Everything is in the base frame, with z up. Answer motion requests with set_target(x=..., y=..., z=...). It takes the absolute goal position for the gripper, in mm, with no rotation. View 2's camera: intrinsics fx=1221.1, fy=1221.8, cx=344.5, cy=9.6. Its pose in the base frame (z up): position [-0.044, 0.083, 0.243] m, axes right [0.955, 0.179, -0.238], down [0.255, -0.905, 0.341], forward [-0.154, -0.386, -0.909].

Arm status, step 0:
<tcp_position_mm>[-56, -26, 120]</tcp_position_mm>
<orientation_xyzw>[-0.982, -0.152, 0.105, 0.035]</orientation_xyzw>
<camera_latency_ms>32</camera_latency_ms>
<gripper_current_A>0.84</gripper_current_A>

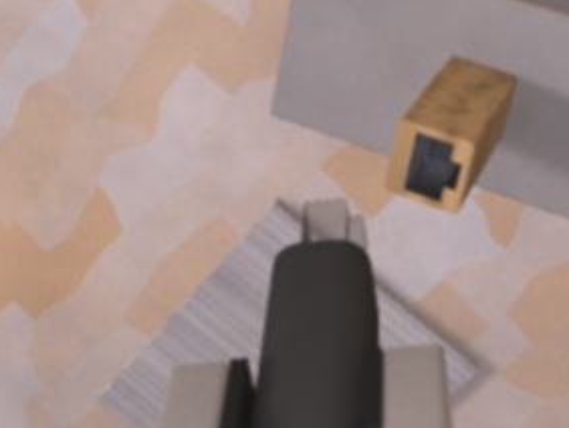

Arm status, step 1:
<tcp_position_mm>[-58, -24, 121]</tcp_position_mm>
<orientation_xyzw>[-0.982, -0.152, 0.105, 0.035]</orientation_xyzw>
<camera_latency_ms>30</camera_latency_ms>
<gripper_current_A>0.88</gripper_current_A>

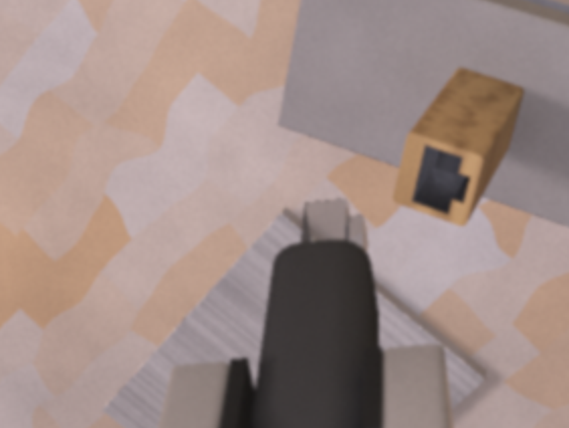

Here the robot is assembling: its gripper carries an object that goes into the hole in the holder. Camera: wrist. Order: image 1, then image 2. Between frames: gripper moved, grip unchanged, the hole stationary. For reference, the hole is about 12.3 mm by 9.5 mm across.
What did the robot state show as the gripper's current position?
[-58, -24, 121]
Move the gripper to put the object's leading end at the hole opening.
set_target(x=-46, y=-30, z=86)
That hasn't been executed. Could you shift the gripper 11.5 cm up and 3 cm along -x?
set_target(x=-88, y=-24, z=236)
